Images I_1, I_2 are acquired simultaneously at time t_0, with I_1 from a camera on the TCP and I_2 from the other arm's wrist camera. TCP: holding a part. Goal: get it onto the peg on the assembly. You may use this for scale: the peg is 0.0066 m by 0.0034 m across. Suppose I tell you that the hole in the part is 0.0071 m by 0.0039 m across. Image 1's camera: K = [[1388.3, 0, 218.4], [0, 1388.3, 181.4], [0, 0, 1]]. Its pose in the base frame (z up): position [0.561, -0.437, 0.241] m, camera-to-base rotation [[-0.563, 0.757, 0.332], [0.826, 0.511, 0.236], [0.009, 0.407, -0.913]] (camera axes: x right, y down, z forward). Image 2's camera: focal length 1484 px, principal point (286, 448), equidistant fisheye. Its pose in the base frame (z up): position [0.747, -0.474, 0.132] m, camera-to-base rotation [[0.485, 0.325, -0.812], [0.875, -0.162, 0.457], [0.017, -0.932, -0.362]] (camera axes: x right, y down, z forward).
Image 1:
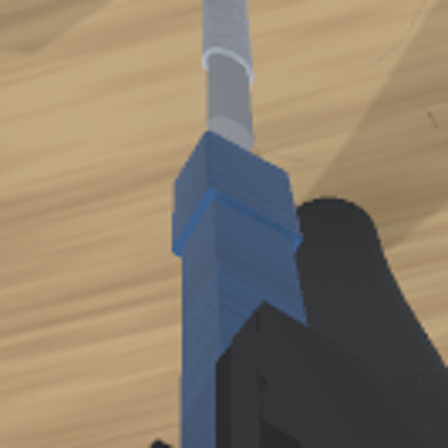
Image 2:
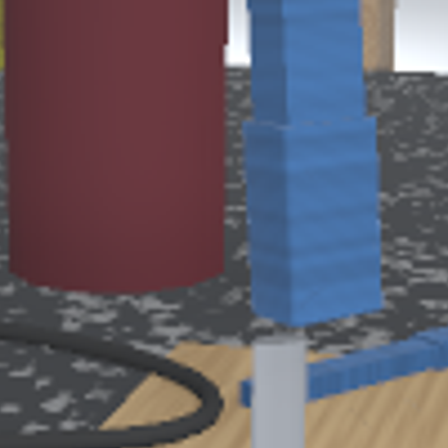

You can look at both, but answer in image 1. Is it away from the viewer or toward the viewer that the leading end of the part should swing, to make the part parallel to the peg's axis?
toward
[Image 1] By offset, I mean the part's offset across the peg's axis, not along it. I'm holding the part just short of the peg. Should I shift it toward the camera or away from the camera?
I should shift it toward the camera.
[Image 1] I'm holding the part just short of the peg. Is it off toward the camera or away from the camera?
It's off away from the camera.
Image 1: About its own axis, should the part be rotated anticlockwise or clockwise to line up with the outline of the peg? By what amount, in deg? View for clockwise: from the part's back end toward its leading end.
clockwise, 4°
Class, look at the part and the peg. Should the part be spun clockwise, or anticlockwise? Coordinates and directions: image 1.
clockwise
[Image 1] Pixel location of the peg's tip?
(230, 134)
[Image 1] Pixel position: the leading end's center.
(230, 179)
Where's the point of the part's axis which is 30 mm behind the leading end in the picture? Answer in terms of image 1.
(239, 279)
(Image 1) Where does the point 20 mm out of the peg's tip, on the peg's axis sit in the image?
(233, 203)
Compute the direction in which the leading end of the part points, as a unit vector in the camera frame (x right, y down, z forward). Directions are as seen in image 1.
[-0.02, -0.34, 0.94]
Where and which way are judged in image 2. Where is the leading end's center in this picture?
(317, 312)
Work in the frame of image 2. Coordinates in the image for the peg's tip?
(280, 339)
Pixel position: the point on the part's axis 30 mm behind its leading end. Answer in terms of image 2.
(305, 30)
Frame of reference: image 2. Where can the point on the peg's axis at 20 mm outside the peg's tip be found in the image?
(283, 157)
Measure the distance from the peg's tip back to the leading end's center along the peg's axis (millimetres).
4 mm
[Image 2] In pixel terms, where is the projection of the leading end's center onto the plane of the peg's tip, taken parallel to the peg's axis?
(316, 345)
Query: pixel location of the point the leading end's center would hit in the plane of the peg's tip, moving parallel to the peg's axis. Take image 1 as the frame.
(230, 167)
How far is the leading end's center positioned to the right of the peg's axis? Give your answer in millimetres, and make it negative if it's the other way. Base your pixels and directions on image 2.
4
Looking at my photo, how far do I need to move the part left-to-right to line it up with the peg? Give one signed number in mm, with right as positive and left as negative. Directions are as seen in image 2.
-4 mm
